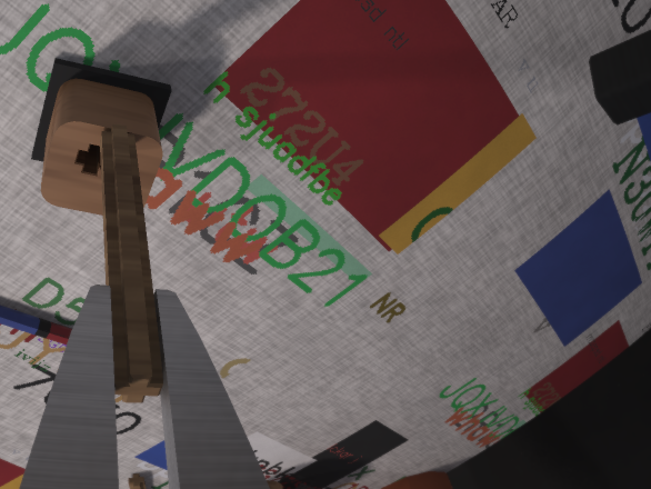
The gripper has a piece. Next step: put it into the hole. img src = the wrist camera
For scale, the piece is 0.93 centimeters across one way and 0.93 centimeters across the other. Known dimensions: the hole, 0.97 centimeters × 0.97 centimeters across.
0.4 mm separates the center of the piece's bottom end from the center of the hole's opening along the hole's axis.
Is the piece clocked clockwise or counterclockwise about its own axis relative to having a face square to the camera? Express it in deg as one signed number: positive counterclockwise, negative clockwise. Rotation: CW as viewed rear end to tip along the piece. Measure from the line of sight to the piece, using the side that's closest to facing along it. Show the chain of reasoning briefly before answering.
Across its tip, its midline runs from [102, 136] to [131, 138]
Square to the camera, that would run from [102, 138] to [131, 136]
So it's rolled about 12° clockwise
Answer: -12

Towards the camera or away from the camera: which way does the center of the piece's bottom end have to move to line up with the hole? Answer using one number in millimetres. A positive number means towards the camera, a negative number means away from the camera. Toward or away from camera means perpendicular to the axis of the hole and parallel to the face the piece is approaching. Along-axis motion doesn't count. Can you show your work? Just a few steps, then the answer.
Tip at [116, 137], hole at [93, 160]
Gap along the axis ≈ 0.4 mm
Pushed straight in, it lands at [116, 136]
Its miss has a component of 22.5 px towards the camera
Scale that way ≈ 2.95 px/mm
Offset = 22.5 / 2.95 = 7.6 mm
Answer: -7.6

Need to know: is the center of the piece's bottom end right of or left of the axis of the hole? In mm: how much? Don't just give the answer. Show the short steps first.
Tip at [116, 137], hole at [93, 160]
Gap along the axis ≈ 0.4 mm
Pushed straight in, it lands at [116, 136]
Its miss has a component of 24.1 px right
Scale that way ≈ 3.47 px/mm
Offset = 24.1 / 3.47 = 6.9 mm
Answer: 6.9 mm right

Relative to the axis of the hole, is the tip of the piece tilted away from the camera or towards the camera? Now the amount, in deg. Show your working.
Tip at [116, 137]
50 mm back along its center line: [127, 262]
If it were straight, that would be at [125, 253]
The difference has a component of 9.1 px away from the camera
At about 3.38 px/mm, that's 9.1 / 3.38 = 2.7 mm
Its rear end leans asin(2.7 / 50) = 3° that way, so its tip points towards the camera
Answer: 3 degrees towards

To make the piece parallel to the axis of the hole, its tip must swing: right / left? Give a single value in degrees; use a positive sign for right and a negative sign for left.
0

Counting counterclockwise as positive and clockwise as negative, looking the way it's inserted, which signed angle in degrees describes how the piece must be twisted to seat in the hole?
-7°
